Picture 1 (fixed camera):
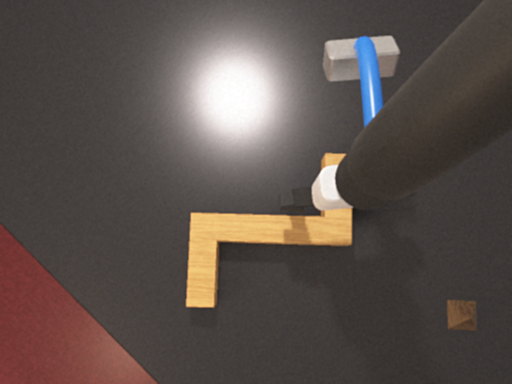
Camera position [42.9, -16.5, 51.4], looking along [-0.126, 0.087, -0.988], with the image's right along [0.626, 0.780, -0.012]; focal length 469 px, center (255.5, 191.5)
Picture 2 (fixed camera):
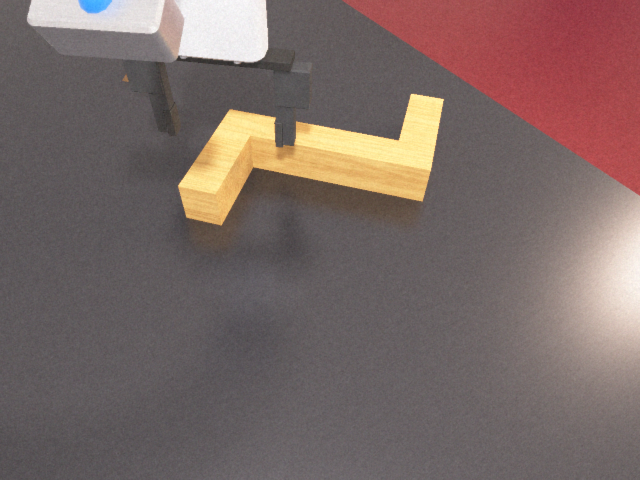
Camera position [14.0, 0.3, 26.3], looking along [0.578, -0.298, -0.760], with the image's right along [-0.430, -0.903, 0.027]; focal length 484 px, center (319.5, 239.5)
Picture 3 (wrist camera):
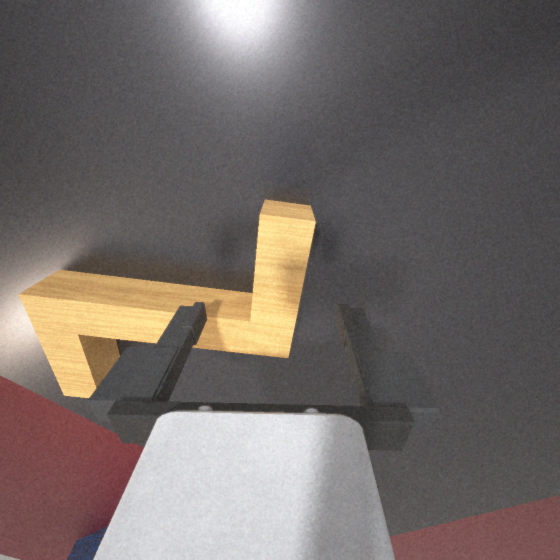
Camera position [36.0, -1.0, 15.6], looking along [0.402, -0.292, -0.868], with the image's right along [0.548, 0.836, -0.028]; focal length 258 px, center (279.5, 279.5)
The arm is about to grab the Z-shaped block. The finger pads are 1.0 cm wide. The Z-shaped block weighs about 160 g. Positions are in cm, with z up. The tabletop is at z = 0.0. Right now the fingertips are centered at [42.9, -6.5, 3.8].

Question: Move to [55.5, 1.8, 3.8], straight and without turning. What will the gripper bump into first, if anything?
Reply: Nothing

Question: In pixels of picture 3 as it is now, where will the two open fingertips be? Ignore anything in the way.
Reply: [424, 386] and [537, 389]
